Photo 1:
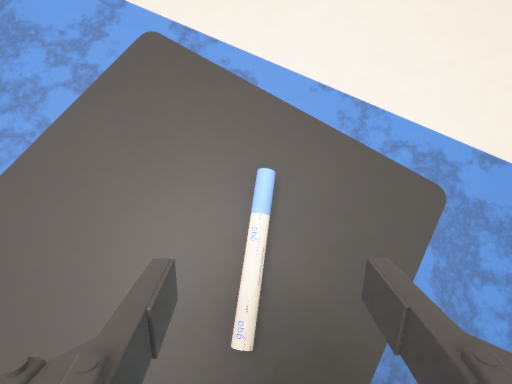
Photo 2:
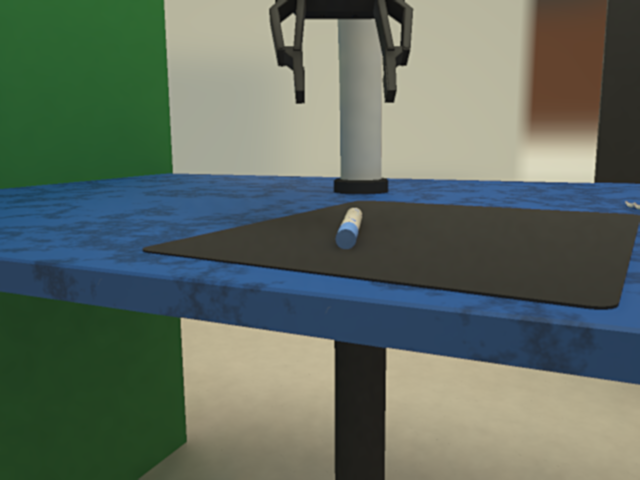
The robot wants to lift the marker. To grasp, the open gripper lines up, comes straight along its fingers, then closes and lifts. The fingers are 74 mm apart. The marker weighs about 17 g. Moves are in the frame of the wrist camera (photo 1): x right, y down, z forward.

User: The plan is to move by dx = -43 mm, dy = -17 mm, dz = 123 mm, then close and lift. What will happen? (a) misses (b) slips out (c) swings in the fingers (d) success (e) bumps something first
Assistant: e

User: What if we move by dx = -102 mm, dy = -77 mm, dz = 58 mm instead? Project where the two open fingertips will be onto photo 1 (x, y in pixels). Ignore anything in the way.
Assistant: (32, 120) and (158, 121)

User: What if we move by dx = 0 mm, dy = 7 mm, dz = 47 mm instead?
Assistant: (200, 265) and (332, 264)
